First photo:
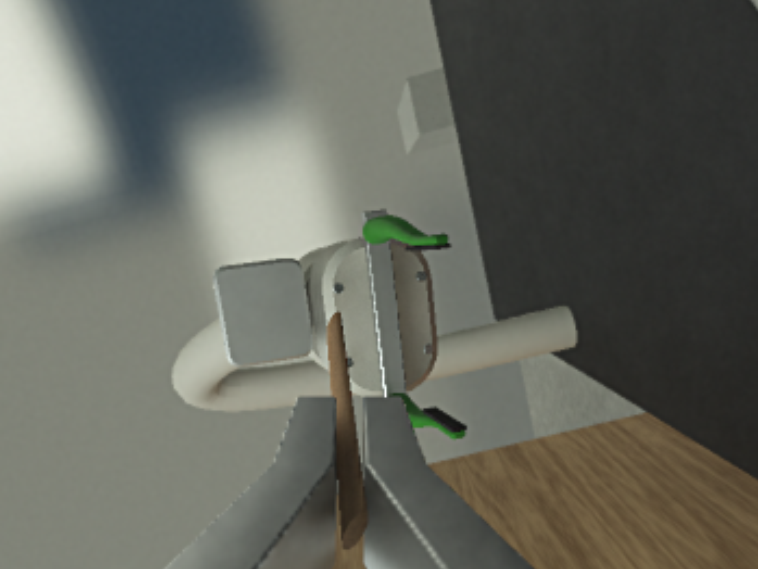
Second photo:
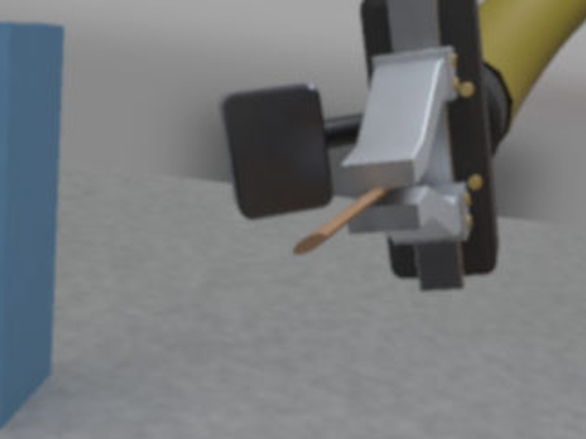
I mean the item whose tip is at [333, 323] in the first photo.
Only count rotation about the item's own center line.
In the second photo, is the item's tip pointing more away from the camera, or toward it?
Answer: Toward
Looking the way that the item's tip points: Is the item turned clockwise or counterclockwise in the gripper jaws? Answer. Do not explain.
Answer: Clockwise
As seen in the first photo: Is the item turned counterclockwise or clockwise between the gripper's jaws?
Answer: Clockwise
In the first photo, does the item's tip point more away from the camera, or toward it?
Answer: Away
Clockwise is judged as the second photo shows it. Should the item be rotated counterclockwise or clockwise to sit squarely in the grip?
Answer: Clockwise
